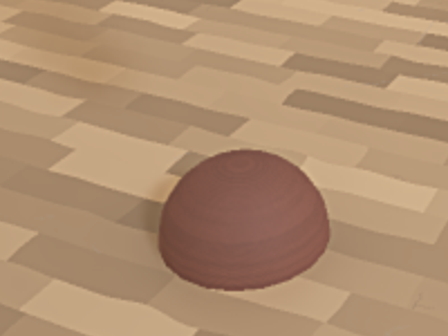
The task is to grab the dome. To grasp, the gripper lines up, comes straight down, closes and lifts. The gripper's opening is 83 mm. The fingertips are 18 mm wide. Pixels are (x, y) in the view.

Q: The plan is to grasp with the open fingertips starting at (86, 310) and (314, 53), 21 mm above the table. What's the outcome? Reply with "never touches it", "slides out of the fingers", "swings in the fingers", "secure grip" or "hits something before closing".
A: never touches it
